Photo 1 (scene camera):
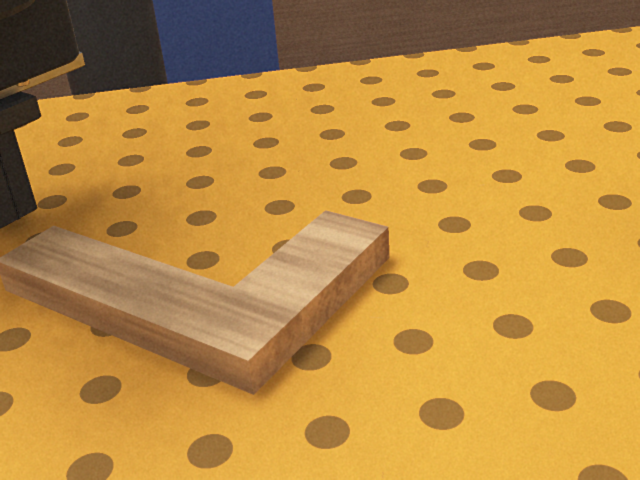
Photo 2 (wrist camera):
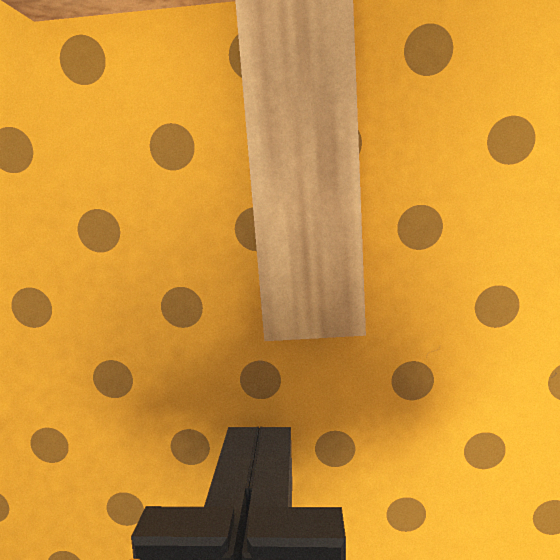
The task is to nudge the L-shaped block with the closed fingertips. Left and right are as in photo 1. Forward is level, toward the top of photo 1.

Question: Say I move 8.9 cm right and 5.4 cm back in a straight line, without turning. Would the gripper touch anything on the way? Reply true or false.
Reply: true
